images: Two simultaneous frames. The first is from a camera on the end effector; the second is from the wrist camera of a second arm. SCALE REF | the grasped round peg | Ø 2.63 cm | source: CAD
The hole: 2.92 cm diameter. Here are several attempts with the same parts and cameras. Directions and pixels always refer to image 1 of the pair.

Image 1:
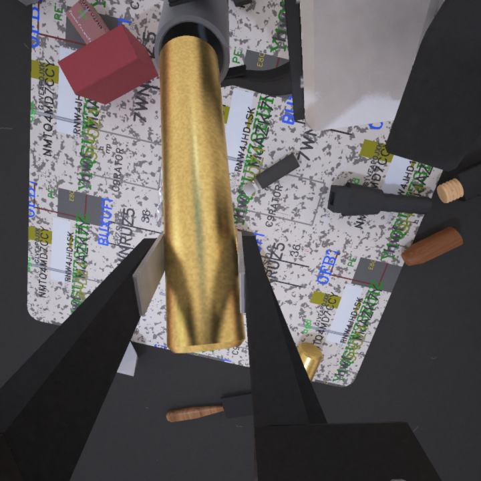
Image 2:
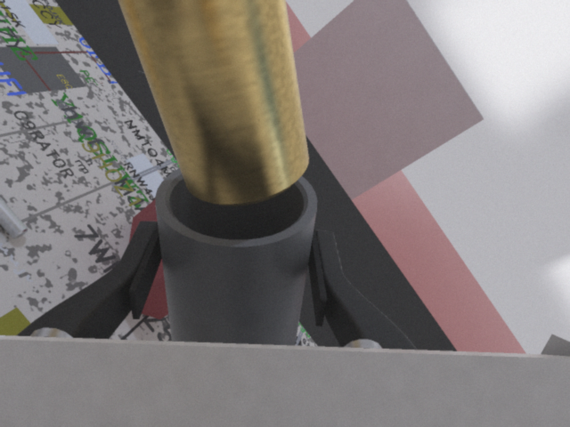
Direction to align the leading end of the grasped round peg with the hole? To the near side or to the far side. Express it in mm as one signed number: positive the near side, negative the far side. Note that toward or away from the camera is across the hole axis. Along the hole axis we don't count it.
-1.7
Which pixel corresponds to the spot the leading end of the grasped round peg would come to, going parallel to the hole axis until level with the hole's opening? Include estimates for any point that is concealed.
(189, 54)
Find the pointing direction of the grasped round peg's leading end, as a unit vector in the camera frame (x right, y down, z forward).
[-0.09, -0.96, 0.28]

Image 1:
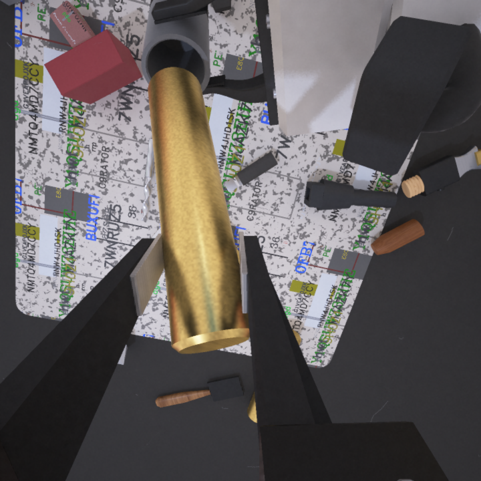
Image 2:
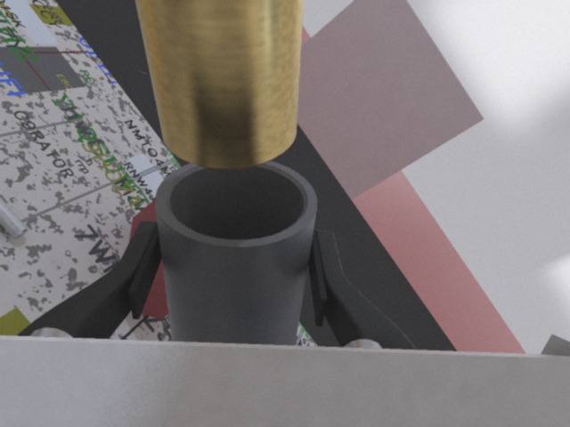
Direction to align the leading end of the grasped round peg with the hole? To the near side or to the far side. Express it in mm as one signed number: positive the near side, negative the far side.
+2.0
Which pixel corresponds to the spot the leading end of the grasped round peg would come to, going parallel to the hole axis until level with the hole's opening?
(175, 74)
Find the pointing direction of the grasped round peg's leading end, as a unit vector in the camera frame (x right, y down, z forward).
[-0.19, -0.88, 0.44]

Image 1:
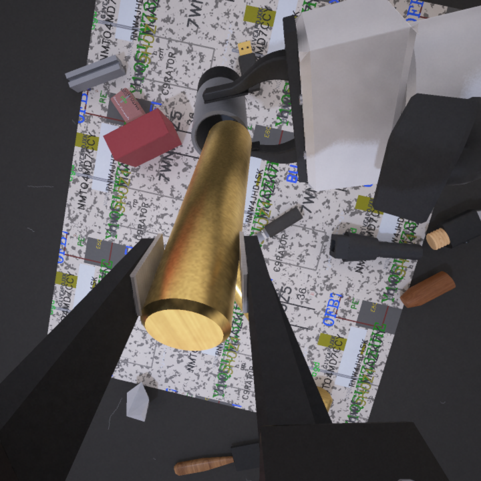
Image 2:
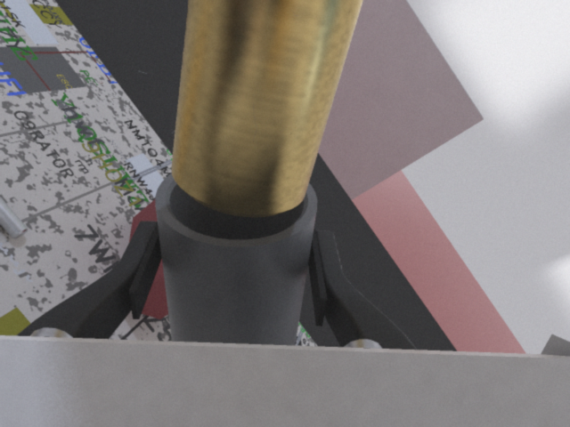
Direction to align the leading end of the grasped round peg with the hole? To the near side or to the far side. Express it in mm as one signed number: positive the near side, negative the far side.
-2.1
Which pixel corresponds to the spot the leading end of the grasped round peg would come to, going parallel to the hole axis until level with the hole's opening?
(229, 135)
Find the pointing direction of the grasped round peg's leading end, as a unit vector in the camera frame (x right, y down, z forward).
[0.09, -0.68, 0.73]
